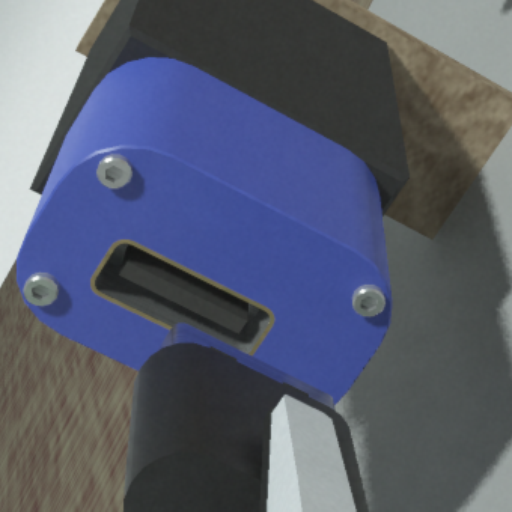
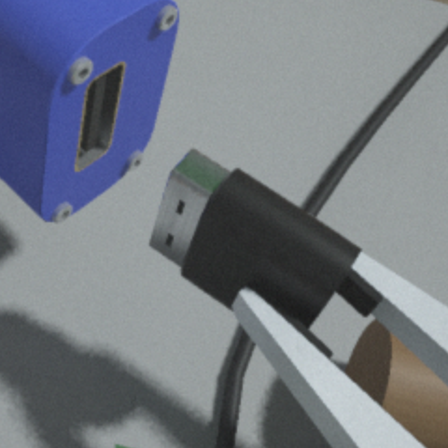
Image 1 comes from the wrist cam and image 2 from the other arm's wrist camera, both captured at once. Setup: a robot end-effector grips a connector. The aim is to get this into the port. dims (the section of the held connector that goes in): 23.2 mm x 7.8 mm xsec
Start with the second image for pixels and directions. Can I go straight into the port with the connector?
Not yet. Tilt the connector's rear end 8° down in the image and 5° towards the camera, pivoting on its leading end. Move the connector 2.4 mm up in the image and 8.5 mm towards the camera. Then push it straight in.
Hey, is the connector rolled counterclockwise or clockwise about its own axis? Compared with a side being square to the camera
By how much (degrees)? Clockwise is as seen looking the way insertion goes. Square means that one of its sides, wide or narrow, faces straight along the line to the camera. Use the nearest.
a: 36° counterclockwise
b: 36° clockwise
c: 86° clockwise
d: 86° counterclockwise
b
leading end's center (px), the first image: [242, 384]
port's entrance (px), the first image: [183, 301]
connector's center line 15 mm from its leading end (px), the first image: [246, 446]
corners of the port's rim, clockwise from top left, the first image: [120, 239], [274, 315], [243, 361], [90, 287]
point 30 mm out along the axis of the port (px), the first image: [160, 443]
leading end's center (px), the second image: [169, 198]
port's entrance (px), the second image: [99, 119]
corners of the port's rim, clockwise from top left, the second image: [88, 84], [124, 61], [108, 149], [76, 172]
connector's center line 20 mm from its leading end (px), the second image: [263, 261]
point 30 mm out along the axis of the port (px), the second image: [226, 230]
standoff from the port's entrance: 16.5 mm
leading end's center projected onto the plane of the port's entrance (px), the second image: [105, 141]
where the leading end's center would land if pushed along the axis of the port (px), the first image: [247, 312]
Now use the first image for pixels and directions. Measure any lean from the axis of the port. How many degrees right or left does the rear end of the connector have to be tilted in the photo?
4° left.
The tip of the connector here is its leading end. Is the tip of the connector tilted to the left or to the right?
The tip is tilted to the left.
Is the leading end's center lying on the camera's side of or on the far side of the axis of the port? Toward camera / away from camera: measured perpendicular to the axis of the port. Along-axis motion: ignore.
far side
